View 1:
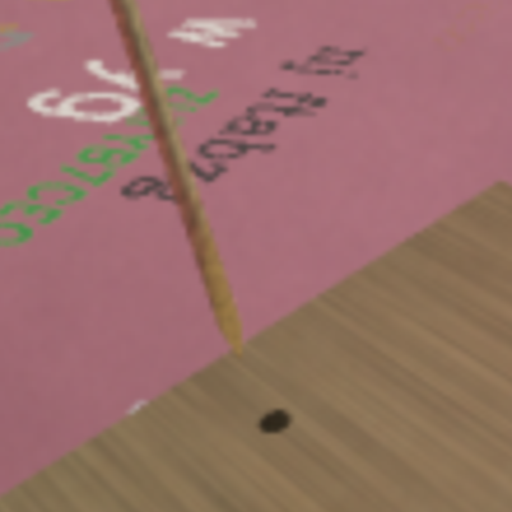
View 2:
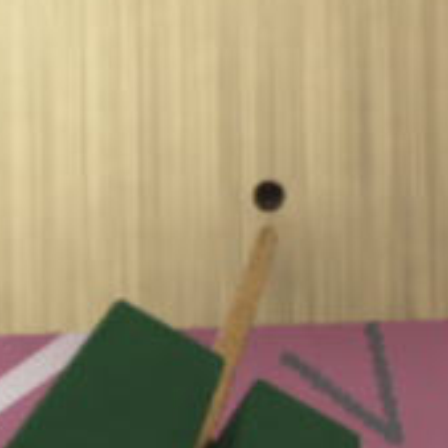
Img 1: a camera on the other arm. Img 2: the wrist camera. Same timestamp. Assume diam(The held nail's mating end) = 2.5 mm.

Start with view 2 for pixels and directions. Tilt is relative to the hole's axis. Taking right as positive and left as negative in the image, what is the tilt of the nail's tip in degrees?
6°
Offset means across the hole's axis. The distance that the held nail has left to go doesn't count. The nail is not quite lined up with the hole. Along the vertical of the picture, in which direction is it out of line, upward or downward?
Downward
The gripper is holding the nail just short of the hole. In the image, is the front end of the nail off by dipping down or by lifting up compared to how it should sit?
up
